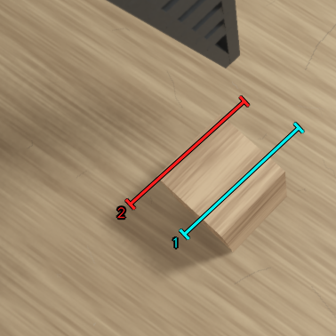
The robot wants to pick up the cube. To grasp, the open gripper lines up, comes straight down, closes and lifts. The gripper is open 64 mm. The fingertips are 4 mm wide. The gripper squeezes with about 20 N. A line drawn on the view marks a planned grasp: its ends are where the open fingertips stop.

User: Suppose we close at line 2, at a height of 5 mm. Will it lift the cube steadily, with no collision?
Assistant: No
